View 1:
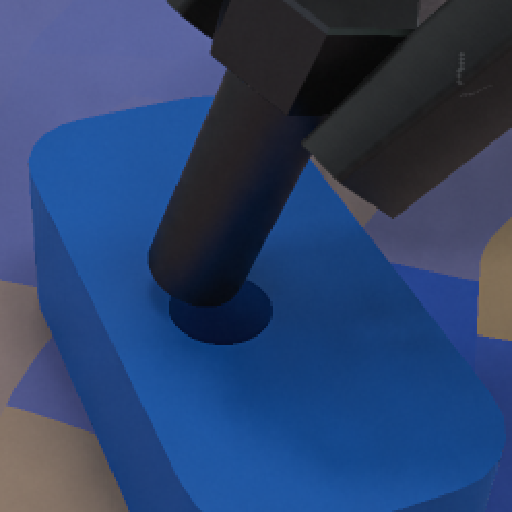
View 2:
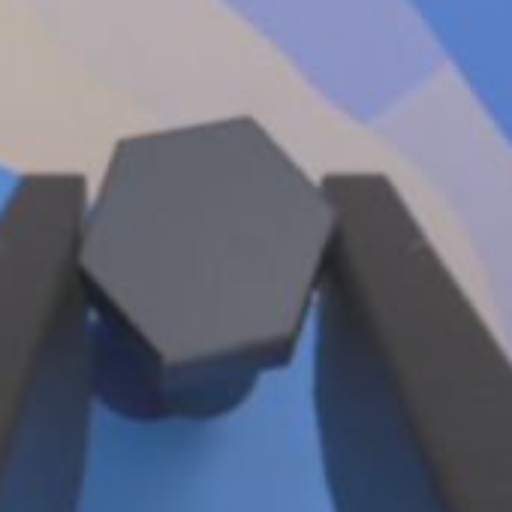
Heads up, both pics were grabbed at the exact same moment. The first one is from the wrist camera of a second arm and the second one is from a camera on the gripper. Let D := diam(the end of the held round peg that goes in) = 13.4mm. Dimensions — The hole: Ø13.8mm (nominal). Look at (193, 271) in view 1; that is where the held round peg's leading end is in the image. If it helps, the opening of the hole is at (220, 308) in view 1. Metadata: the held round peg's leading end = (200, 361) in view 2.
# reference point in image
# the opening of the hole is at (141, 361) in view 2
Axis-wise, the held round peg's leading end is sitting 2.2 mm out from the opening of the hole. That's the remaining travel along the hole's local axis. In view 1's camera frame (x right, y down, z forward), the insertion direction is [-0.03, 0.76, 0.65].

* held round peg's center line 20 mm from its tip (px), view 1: (242, 169)
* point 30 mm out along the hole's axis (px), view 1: (231, 121)
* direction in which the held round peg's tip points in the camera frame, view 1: [-0.31, 0.64, 0.71]
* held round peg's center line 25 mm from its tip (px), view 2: (203, 308)
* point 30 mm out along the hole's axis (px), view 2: (222, 261)
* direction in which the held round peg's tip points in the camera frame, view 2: [0.00, 0.22, 0.98]
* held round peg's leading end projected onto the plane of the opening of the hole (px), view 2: (194, 367)
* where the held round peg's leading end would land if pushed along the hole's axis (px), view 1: (192, 283)

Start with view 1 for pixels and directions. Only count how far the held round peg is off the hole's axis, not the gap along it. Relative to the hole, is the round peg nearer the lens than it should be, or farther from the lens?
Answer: Farther

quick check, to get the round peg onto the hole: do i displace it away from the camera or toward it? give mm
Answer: toward the camera, 4.6 mm

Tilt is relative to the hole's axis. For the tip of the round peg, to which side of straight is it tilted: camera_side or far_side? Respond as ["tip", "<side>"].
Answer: ["tip", "far_side"]

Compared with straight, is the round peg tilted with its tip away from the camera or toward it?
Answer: It's tilted with its tip away from the camera.

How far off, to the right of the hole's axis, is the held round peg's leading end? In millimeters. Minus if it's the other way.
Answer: -3.9

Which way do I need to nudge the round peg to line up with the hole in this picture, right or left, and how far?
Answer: Right, 3.9 mm

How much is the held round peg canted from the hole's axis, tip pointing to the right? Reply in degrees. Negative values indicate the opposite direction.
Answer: -16

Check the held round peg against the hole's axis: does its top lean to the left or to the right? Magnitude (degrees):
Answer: 16° right
